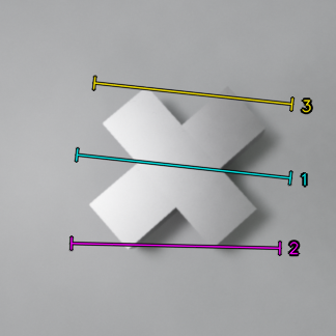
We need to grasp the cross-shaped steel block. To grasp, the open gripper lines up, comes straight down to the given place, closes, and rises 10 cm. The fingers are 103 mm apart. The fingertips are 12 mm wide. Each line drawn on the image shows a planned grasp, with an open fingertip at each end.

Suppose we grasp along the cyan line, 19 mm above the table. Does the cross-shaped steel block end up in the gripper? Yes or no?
Yes
